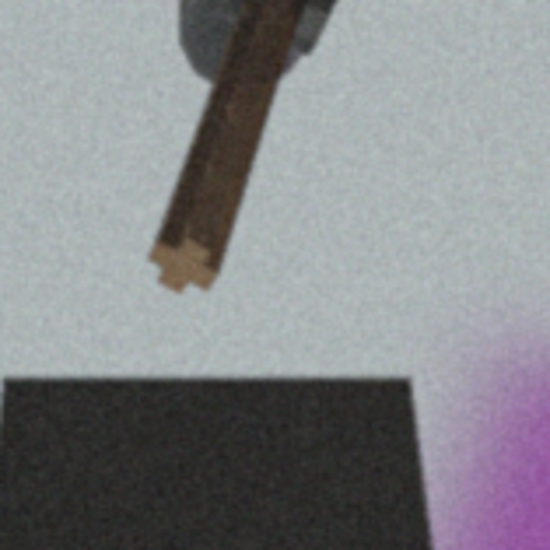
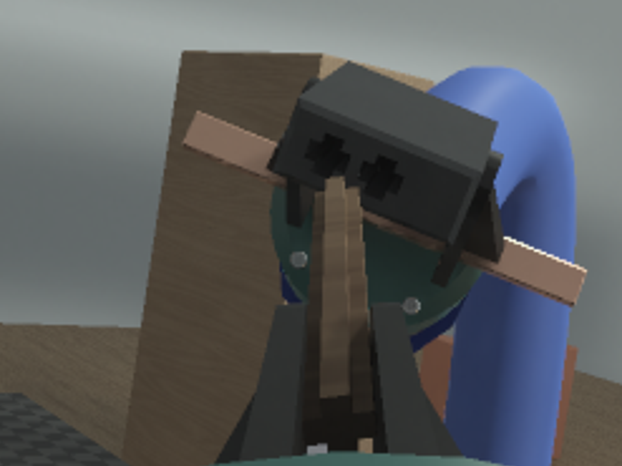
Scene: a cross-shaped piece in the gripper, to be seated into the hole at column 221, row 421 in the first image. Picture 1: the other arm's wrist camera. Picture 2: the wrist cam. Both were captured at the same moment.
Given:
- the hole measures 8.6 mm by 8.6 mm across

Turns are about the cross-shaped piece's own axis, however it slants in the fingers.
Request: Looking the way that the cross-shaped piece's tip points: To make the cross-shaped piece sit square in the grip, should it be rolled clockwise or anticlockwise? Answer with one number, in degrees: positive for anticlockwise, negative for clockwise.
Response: -7
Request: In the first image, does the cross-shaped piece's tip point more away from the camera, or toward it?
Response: toward
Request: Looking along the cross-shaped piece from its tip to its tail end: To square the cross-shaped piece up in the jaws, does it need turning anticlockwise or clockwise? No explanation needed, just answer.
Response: anticlockwise
